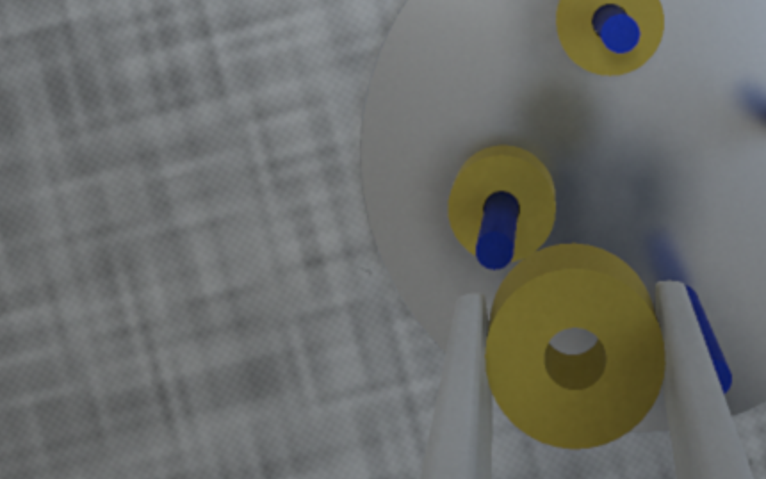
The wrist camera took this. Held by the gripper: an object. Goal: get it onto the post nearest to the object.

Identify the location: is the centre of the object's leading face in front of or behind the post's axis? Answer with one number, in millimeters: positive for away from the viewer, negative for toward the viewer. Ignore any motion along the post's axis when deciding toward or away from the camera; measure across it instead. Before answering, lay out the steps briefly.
Leading end at (572, 325), post at (494, 250)
Gap along the axis ≈ 41.5 mm
Pushed straight on, it lands at (565, 232)
Its miss has a component of 22.3 px toward the viewer
Scale that way ≈ 5.09 px/mm
Offset = 22.3 / 5.09 = 4.4 mm
Answer: -4.4
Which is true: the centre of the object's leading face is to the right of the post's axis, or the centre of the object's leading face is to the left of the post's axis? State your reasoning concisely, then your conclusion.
Leading end at (572, 325), post at (494, 250)
Gap along the axis ≈ 41.5 mm
Pushed straight on, it lands at (565, 232)
Its miss has a component of 70.1 px to the right
Scale that way ≈ 5.1 px/mm
Offset = 70.1 / 5.1 = 13.7 mm
Answer: Right
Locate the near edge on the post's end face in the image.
(495, 231)
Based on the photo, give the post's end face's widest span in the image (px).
39 px
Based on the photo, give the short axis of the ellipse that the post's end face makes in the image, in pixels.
38 px
